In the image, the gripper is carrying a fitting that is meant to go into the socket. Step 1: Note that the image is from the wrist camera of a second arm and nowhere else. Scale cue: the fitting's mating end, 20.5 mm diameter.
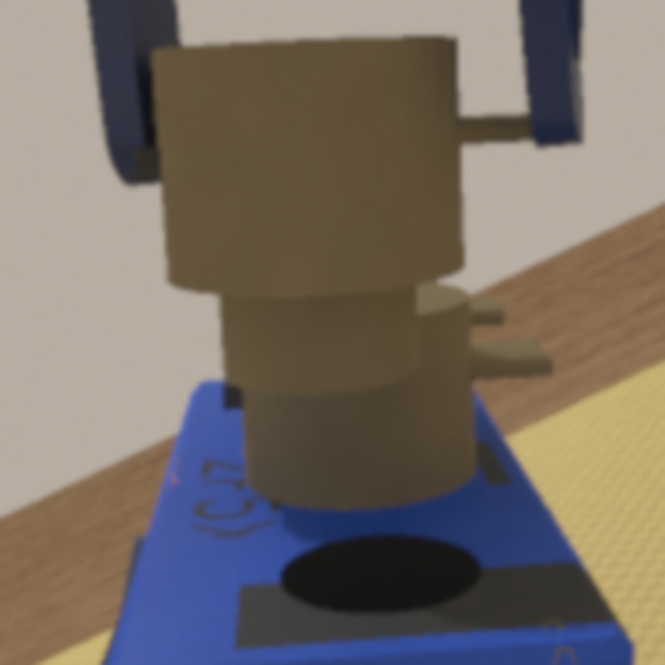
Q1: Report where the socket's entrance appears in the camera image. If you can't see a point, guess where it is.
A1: x=380, y=571

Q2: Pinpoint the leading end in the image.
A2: x=321, y=371

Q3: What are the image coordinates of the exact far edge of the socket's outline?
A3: x=377, y=534

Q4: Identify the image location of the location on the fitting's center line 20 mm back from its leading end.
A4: x=312, y=180

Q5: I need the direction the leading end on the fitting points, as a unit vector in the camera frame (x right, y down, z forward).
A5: [0.04, 0.99, 0.13]

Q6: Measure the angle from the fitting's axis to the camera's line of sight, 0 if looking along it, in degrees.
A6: 77

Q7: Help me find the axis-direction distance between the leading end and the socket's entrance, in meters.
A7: 0.0215

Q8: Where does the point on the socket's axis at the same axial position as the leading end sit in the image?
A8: x=370, y=372

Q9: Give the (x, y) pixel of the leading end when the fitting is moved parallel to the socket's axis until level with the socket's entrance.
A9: x=332, y=568

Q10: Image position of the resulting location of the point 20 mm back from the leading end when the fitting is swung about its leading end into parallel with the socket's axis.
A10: x=311, y=180

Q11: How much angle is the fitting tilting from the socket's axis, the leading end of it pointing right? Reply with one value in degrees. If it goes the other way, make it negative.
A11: 0

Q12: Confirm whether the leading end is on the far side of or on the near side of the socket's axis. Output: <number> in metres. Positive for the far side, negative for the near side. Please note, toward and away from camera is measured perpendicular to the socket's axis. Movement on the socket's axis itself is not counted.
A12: 0.0015

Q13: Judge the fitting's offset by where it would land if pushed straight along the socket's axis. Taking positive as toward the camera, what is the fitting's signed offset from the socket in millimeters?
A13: -1.5 mm

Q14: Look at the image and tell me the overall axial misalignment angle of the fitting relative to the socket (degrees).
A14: 0
